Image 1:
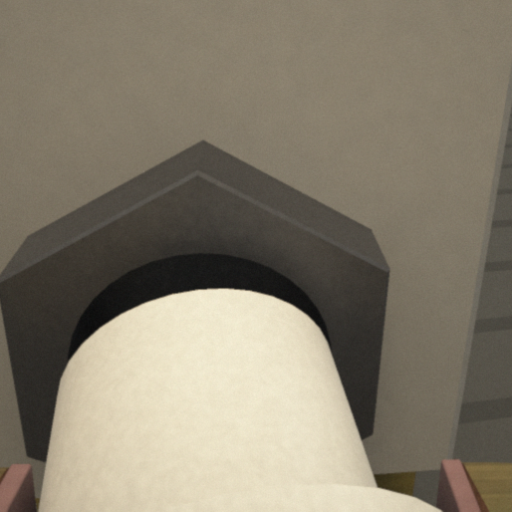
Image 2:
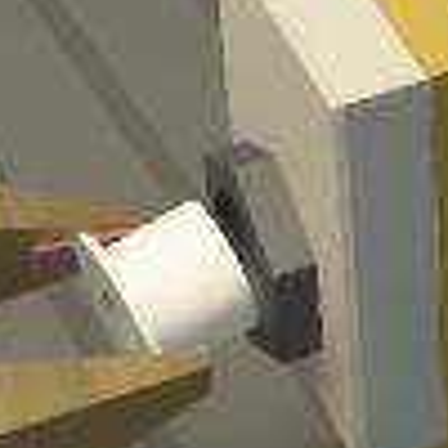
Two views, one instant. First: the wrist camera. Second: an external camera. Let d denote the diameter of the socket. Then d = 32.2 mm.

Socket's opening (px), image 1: x=203, y=367
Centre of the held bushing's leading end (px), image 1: x=202, y=391
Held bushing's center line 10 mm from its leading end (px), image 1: x=209, y=473
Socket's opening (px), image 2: x=240, y=257
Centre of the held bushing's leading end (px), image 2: x=223, y=263
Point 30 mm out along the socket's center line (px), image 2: x=114, y=298
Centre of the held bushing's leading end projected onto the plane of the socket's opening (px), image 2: x=240, y=257
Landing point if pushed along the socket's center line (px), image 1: x=204, y=366
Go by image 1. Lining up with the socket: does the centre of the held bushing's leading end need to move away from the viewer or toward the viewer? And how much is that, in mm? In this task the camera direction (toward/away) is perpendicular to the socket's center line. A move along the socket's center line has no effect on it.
0.1 mm away
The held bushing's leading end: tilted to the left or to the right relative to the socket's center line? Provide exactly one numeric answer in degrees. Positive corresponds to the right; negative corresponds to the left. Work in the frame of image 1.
-8
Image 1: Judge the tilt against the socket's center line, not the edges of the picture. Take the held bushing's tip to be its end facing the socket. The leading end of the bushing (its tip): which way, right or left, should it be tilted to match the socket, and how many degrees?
Right, 8°
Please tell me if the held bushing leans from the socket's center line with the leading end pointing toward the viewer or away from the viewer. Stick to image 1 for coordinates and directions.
Toward
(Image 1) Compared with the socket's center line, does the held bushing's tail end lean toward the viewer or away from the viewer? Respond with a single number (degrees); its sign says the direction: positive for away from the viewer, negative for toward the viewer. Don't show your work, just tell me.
8
